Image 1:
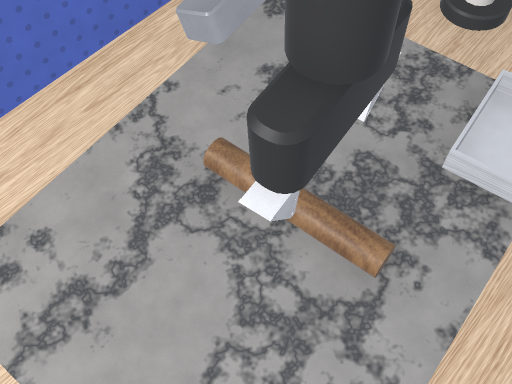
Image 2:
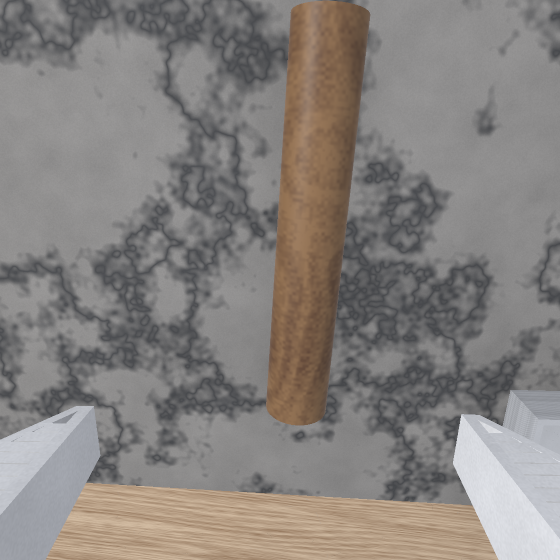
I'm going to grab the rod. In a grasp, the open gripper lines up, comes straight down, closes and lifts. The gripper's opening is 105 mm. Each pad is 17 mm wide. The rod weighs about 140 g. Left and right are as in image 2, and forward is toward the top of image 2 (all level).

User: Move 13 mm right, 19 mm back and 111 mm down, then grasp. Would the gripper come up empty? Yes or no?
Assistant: Yes

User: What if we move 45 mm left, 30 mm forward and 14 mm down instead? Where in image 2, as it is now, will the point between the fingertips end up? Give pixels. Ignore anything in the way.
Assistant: (129, 321)

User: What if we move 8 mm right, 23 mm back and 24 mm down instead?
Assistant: (299, 445)
